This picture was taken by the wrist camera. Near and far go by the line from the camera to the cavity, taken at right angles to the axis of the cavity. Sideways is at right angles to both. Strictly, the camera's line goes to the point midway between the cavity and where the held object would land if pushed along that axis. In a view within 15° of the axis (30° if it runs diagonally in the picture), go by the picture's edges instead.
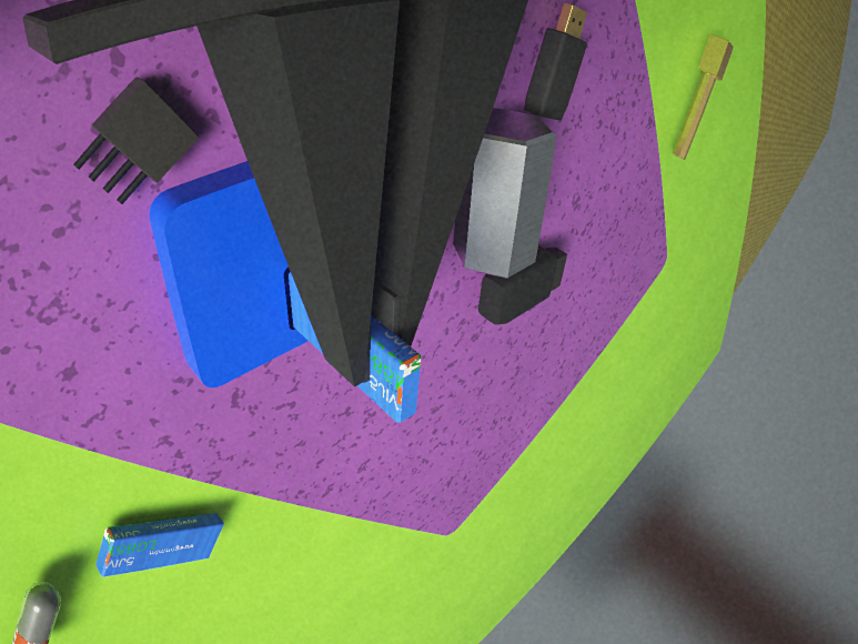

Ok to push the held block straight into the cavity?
Yes. It's lined up and straight, so push it straight in.

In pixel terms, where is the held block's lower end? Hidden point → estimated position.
(299, 296)

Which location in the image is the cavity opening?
(299, 295)

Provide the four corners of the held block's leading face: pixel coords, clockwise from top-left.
(289, 272), (304, 265), (308, 318), (294, 325)

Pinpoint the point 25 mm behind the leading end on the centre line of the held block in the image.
(348, 338)

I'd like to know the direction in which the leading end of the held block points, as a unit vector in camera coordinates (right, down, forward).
[-0.62, -0.55, 0.56]

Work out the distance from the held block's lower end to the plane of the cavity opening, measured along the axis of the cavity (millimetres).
0

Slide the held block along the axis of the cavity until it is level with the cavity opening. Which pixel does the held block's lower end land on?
(299, 295)

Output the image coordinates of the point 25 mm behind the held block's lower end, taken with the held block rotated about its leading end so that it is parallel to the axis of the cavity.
(348, 338)

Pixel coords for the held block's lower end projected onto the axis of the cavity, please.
(299, 296)
